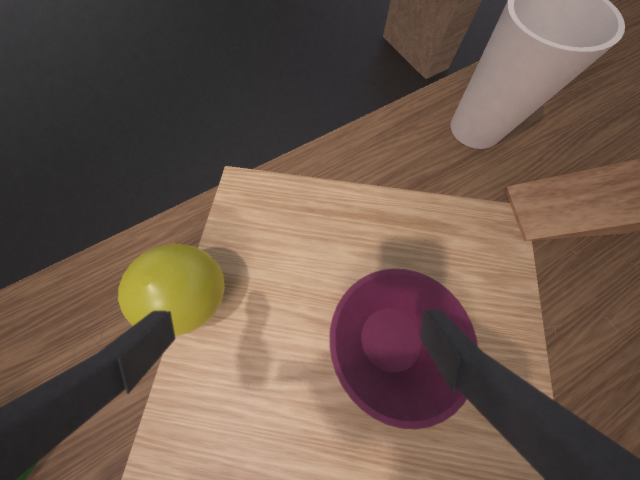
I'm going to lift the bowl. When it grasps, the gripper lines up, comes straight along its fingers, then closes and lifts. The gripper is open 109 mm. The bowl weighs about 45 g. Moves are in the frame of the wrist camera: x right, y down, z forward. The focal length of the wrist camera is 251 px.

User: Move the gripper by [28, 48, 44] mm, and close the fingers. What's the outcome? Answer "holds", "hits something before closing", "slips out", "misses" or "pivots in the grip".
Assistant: hits something before closing

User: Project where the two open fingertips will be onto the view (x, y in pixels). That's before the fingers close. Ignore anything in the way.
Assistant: [260, 379] and [438, 379]

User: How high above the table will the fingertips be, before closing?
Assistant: 14 mm

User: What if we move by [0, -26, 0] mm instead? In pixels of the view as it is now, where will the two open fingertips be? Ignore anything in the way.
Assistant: [173, 265] and [421, 264]

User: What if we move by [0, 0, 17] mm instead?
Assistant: [192, 314] and [408, 313]

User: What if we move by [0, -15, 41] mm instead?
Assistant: [213, 277] and [393, 277]

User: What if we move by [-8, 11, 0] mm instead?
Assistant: [156, 350] and [404, 349]

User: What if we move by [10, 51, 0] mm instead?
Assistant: [195, 440] and [443, 440]

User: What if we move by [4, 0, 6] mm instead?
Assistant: [190, 320] and [425, 319]

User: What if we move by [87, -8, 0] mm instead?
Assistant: [372, 306] and [620, 305]
